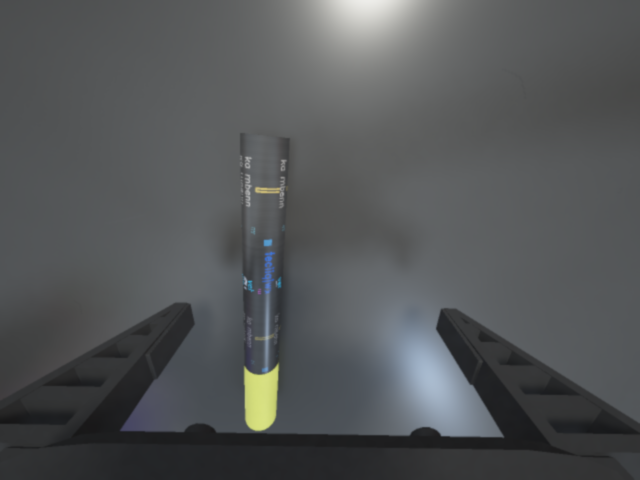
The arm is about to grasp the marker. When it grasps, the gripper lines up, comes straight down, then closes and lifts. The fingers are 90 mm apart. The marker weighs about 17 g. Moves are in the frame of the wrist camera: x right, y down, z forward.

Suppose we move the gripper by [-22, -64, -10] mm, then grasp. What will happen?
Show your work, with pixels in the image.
Open fingertips: [110, 127] and [385, 134]
Their height above the table: 8 mm
Way in: clear.
The fingers overlap it by 9 mm from their tips.
Width at the pads: 15 mm
Once gripped, the pads press on it head-on.
Weight: about 17 g
Center of mass: [262, 309], 69 mm horizontally from the middle of where it's gripped
The pads can hold that.
Answer: It's held firmly, and lifts cleanly.

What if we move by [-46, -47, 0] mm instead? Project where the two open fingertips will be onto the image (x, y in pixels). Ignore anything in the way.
[66, 184] and [312, 190]

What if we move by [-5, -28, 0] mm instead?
[180, 236] and [425, 242]

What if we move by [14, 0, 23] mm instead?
[249, 298] and [444, 302]
